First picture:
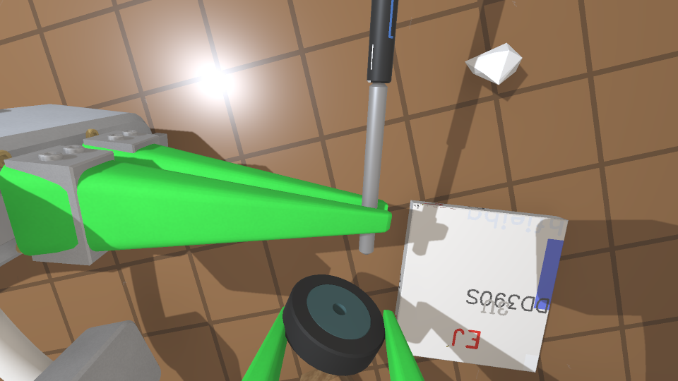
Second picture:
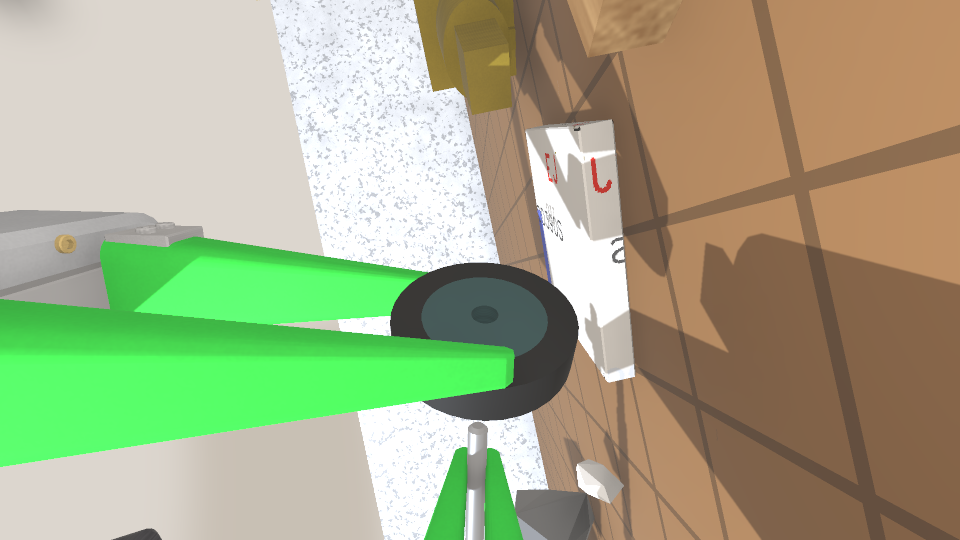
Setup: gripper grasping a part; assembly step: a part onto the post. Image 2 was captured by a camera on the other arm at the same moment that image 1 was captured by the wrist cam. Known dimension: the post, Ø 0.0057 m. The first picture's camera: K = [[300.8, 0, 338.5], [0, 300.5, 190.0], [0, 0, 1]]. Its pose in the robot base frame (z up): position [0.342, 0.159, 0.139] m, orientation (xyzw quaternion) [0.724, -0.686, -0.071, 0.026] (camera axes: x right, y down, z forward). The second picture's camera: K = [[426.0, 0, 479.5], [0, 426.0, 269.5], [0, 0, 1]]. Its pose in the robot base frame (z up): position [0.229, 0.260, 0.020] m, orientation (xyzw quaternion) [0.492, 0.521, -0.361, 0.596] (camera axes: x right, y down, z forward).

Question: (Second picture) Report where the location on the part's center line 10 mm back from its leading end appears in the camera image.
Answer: [484, 316]
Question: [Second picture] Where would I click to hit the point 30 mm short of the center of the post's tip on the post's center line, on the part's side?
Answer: [481, 326]
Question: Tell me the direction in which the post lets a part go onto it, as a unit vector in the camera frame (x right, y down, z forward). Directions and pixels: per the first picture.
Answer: [0.03, -0.93, -0.36]
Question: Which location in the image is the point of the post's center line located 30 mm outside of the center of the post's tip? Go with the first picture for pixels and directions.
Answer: [361, 313]
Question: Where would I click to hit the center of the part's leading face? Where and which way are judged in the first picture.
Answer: [339, 309]
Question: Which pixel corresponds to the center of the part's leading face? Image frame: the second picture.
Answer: [482, 347]
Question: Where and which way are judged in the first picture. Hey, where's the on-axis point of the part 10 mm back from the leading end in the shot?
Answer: [330, 325]
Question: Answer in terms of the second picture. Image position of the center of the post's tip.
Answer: [477, 425]
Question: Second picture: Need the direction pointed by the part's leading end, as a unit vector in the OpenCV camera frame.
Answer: [-0.04, 0.82, 0.57]
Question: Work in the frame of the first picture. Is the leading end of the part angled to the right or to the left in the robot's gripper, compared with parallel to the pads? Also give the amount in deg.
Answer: Right, 20 deg
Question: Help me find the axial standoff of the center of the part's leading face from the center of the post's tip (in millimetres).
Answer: 28.3 mm
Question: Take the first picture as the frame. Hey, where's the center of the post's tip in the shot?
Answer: [365, 252]
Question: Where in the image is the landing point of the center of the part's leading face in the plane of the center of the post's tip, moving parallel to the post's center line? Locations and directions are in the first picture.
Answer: [342, 251]
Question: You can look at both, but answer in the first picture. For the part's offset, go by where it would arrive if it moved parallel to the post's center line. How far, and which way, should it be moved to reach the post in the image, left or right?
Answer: 9.2 mm right
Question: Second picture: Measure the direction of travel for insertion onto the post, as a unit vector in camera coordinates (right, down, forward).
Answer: [-0.03, 0.97, 0.25]
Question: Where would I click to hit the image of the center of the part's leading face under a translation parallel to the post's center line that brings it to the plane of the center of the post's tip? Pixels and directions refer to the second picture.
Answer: [479, 446]
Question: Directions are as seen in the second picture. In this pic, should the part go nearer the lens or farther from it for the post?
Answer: Farther
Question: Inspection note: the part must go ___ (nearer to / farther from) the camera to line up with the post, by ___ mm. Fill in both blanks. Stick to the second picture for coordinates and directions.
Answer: Farther from, 9.2 mm
